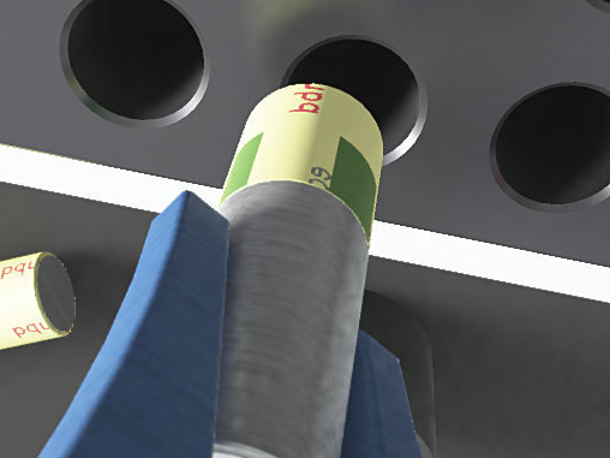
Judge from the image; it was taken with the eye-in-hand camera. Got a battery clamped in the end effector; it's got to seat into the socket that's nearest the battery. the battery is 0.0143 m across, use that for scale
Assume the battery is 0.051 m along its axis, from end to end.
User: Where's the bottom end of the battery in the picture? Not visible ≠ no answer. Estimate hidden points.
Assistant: (313, 146)
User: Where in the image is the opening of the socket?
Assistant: (352, 106)
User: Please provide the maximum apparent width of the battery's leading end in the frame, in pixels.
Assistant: 140 px
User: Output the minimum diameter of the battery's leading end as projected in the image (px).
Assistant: 122 px
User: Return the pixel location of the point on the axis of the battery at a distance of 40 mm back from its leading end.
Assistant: (246, 417)
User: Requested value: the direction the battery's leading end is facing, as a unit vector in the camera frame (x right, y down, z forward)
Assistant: [0.13, -0.61, 0.78]
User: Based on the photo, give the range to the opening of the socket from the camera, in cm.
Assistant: 12.0 cm
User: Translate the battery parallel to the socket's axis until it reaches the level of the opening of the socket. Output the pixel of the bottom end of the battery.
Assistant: (318, 100)
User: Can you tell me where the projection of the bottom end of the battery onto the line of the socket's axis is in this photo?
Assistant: (349, 153)
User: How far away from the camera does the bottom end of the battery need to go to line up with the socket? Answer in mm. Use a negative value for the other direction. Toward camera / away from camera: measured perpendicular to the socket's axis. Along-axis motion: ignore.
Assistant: +0.4
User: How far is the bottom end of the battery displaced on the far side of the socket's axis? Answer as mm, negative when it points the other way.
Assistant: -0.4
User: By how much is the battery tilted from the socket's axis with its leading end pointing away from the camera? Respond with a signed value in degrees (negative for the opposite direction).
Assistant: -0.8
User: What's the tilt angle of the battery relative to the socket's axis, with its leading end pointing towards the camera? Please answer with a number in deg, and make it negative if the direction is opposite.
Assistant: +0.8
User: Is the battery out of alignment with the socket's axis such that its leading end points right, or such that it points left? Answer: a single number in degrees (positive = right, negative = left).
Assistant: +3.6
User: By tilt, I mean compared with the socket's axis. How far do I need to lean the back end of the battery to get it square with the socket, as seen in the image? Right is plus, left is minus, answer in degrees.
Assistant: 3.6°
